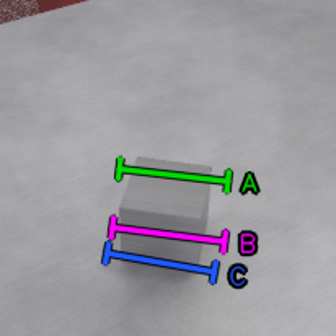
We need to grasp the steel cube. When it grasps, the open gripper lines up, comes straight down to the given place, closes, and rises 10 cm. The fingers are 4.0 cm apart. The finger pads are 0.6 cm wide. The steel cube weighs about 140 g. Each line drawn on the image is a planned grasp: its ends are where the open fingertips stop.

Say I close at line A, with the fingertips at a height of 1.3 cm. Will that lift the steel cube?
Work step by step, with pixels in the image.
Open fingertips: [119, 169] and [227, 181]
Way in: clear.
Between the pads: nothing. They close 0.4 cm to the side of it.
Answer: No.
